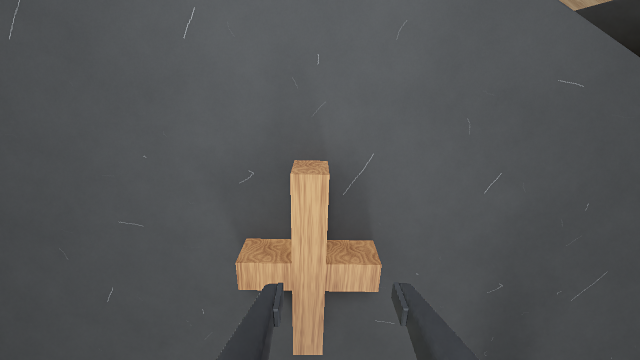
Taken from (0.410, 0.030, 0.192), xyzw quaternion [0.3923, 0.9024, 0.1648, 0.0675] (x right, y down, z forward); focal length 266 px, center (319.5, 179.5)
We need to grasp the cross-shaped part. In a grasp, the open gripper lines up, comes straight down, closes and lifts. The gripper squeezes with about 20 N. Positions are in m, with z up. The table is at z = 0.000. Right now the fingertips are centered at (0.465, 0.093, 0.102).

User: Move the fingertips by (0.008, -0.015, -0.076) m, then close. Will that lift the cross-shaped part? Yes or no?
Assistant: Yes

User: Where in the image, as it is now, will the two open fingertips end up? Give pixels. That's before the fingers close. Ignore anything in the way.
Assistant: (272, 203) and (339, 203)
